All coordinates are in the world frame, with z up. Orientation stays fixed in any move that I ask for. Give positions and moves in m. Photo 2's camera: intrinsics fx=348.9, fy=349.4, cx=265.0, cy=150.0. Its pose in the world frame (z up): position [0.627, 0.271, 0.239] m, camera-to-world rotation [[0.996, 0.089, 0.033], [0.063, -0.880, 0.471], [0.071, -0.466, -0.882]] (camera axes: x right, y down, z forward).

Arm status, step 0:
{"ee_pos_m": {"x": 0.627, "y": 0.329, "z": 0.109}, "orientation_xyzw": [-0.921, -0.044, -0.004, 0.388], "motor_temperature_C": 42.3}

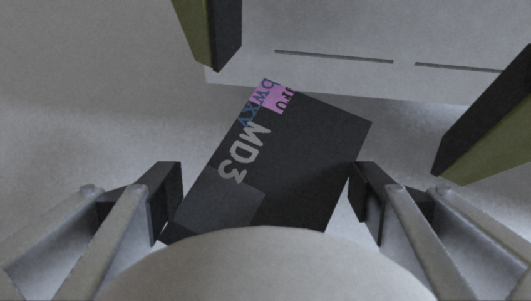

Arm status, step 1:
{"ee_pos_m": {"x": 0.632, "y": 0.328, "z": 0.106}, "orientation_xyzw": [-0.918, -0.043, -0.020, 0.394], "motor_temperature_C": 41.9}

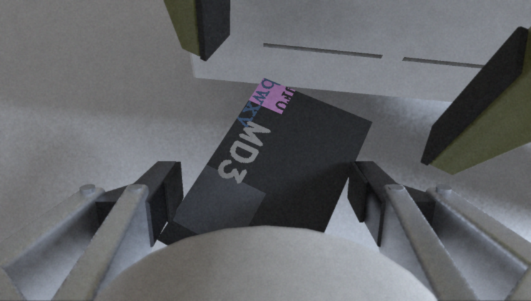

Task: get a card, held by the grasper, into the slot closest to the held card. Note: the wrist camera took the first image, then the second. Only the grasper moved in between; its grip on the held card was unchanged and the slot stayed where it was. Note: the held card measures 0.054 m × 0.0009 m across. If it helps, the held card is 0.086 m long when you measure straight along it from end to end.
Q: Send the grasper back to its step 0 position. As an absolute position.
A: {"x": 0.627, "y": 0.329, "z": 0.109}
